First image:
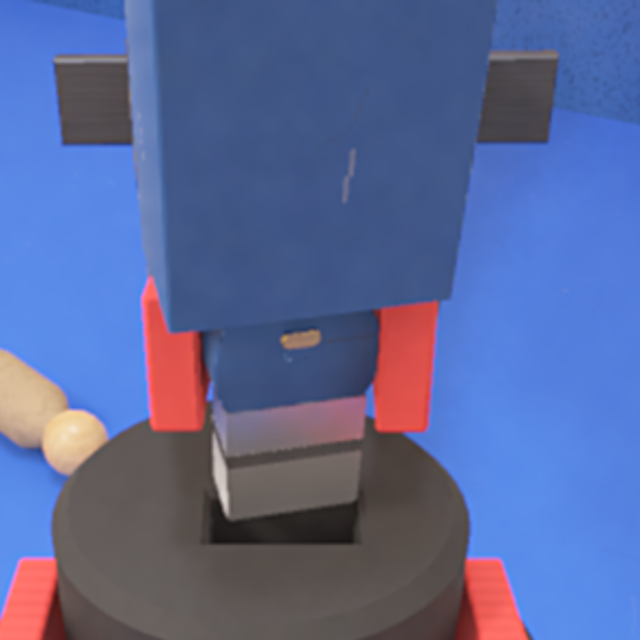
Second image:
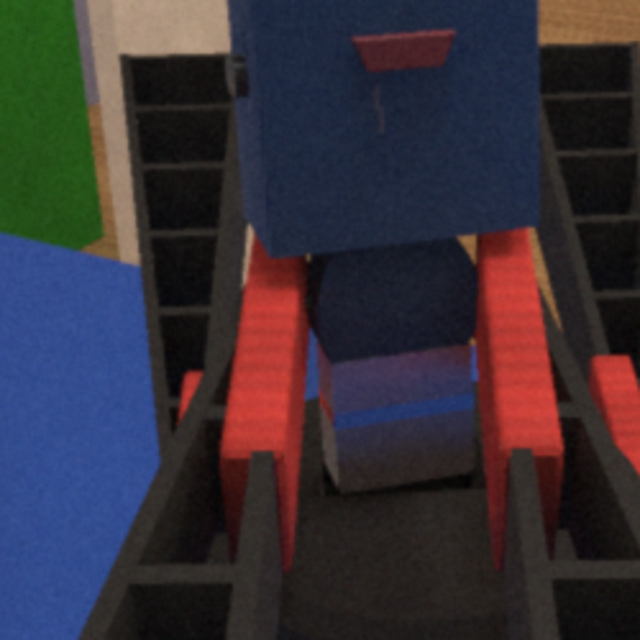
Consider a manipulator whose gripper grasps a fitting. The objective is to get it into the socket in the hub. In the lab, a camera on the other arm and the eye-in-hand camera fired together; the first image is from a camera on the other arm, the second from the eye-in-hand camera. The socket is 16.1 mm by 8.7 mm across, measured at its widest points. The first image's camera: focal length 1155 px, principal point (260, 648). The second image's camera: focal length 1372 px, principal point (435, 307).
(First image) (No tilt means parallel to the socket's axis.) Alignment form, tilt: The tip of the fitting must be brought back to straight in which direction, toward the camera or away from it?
The tip must be brought back 7° toward the camera.

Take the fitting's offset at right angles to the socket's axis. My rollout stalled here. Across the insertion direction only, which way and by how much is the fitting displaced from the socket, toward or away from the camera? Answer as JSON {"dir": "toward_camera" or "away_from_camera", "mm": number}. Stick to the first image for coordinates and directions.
{"dir": "away_from_camera", "mm": 3}

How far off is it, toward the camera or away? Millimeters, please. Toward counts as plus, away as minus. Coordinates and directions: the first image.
-3 mm

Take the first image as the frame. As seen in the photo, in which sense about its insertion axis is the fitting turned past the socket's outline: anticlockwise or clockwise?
anticlockwise

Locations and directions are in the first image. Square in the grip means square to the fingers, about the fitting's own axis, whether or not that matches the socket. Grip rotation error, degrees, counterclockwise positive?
+15°

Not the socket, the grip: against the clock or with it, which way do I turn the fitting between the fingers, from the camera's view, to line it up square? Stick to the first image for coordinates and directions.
with
